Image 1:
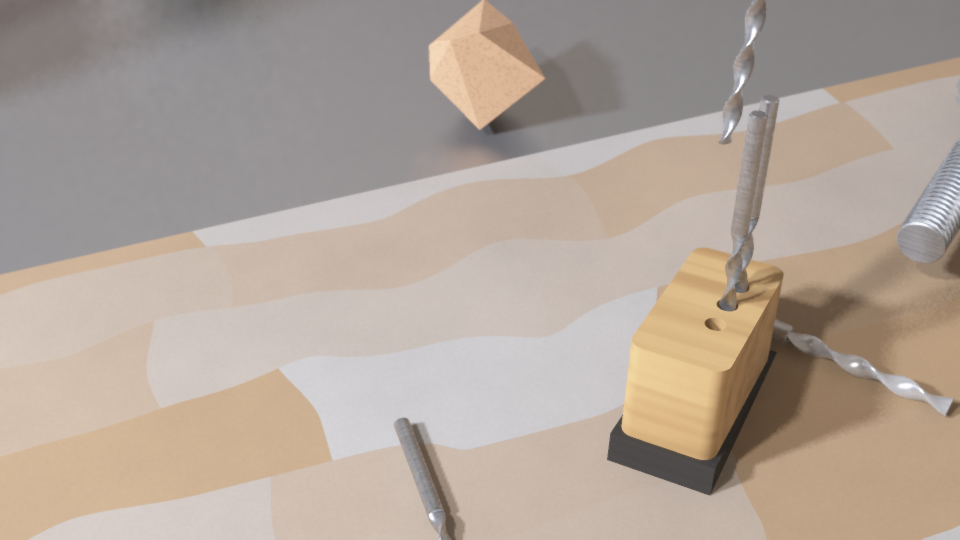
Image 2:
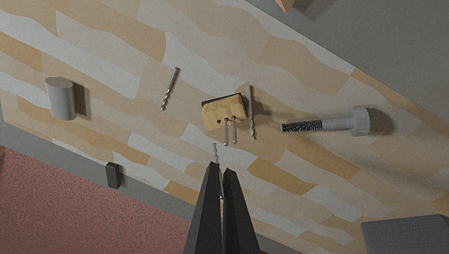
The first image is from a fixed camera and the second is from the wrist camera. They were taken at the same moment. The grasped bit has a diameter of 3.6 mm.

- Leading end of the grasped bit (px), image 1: (725,142)
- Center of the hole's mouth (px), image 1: (715,324)
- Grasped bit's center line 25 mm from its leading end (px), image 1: (756,14)
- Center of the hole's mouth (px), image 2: (219,121)
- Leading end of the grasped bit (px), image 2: (214,143)
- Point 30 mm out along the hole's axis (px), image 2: (218,137)
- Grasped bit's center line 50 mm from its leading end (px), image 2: (221,186)
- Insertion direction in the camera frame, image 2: [0.01, -0.52, 0.85]
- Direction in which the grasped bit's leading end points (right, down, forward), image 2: [-0.13, -0.53, 0.84]
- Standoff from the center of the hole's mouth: 42 mm
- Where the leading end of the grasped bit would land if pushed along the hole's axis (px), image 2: (216,119)
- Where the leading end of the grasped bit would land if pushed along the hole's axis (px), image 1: (697,324)

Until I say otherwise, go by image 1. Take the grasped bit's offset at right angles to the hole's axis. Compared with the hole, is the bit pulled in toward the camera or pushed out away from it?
Pulled in

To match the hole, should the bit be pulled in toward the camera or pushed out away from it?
Pushed out

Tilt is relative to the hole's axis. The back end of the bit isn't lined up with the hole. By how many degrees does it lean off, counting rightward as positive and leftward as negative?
+4.8°

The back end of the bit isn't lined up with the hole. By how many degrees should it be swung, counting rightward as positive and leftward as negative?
-4.8°

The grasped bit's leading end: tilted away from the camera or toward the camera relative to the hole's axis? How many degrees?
Toward, 6.4 degrees
